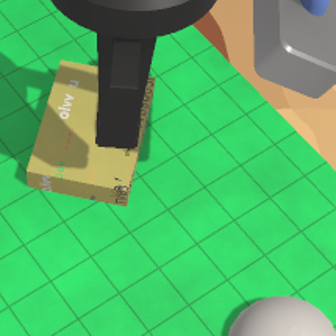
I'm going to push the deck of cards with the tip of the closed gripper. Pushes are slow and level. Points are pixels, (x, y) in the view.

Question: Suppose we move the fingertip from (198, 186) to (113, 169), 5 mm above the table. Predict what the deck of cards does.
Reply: It slides, and turns clockwise by about 20° (seen from above).
